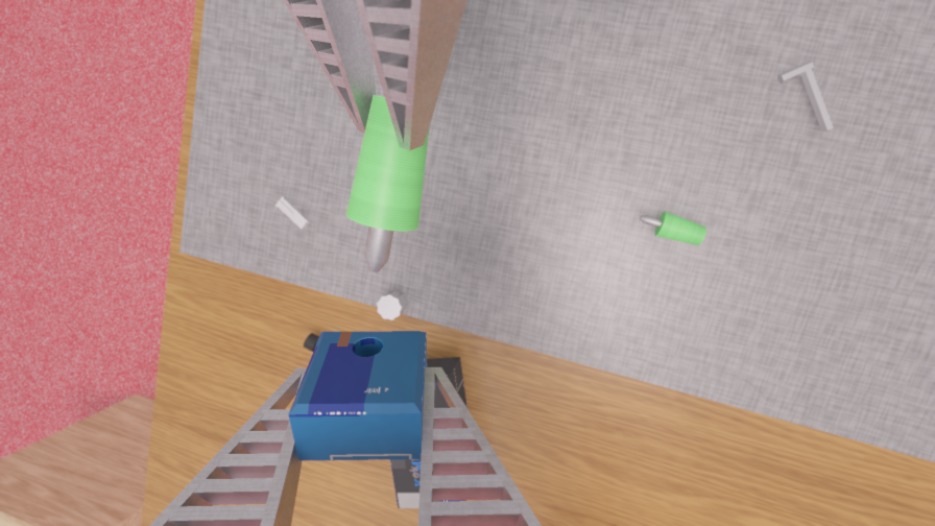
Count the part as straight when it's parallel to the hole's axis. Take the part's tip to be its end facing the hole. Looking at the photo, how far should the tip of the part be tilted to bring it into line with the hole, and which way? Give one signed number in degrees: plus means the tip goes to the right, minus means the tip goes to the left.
13°
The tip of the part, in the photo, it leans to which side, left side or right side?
left
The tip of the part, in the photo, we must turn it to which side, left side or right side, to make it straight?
right
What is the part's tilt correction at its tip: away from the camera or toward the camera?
The tip needs 8° away from the camera.
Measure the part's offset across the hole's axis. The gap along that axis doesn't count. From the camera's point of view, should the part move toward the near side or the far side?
Toward the near side.
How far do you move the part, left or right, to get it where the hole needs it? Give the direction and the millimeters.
3.4 mm left
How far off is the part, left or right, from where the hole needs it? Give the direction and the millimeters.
3.4 mm right
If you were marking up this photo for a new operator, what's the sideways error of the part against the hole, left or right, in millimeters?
Right, 3.4 mm
